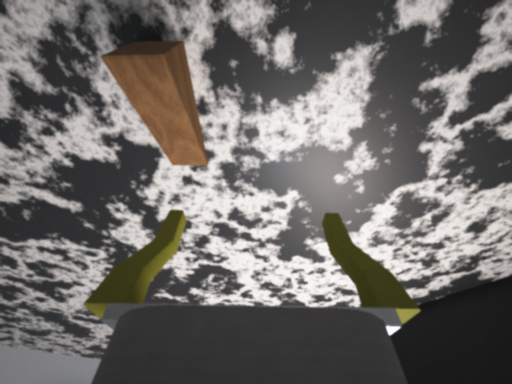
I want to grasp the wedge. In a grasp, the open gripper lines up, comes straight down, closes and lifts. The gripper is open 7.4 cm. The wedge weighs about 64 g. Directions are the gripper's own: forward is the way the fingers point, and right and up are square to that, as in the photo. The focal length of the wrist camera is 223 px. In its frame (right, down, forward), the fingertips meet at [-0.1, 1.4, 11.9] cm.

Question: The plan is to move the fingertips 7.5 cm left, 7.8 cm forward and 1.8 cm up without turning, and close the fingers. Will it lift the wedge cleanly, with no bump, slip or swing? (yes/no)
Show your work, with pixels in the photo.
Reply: Open fingertips: [104, 117] and [205, 119]
Their height above the table: 4.0 cm
Way in: clear.
Between the pads: nothing. They close 0.7 cm short of it.
Answer: no

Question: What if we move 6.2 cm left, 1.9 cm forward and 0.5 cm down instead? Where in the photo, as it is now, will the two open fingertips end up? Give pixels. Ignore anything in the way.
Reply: [92, 196] and [214, 199]

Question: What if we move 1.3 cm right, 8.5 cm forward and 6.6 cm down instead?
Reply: [230, 196] and [303, 198]
